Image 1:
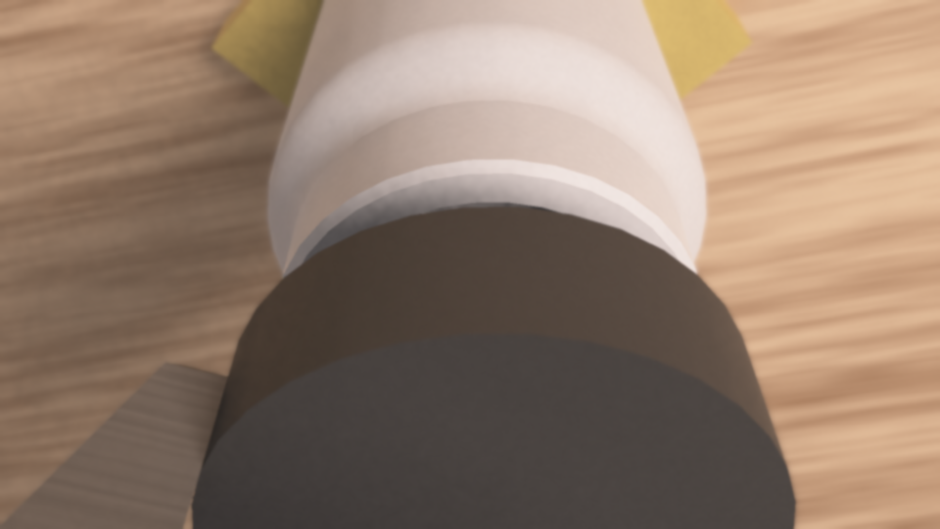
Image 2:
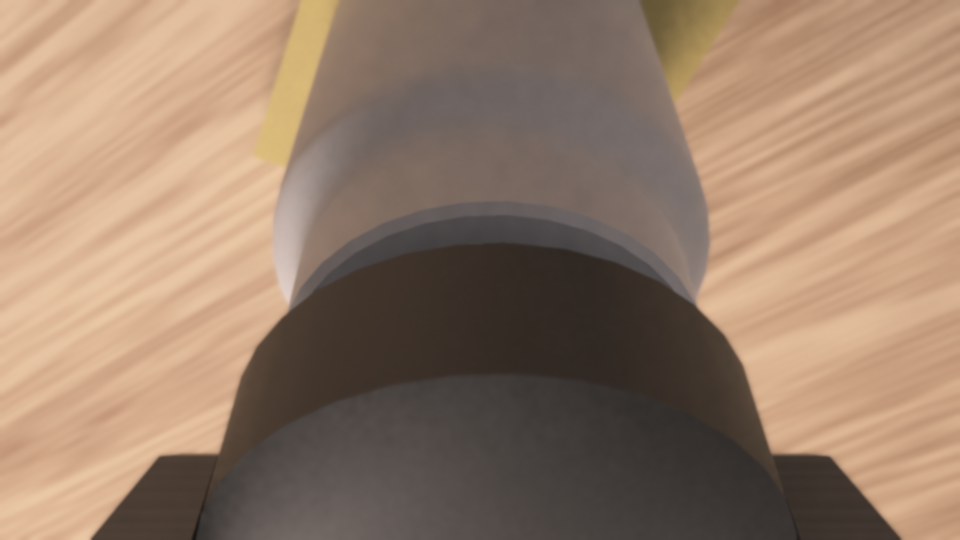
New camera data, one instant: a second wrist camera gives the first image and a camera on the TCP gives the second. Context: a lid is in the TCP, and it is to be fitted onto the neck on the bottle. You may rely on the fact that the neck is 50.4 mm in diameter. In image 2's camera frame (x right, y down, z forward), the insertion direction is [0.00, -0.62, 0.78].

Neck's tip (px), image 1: (489, 346)
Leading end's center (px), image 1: (489, 415)
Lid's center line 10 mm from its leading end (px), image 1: (491, 490)
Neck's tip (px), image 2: (492, 382)
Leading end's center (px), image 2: (493, 445)
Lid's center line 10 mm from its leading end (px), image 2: (494, 523)
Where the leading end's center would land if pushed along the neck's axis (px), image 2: (492, 378)
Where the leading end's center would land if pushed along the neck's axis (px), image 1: (488, 350)
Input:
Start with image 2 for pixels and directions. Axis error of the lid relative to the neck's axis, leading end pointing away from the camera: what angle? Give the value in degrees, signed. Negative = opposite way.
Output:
0
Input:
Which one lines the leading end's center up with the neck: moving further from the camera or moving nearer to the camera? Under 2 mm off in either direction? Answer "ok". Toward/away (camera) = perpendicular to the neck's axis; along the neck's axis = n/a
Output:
ok
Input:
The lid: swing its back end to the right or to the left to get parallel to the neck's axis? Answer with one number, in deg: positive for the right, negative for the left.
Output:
0
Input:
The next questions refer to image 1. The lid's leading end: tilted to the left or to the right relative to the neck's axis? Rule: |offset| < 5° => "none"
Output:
none
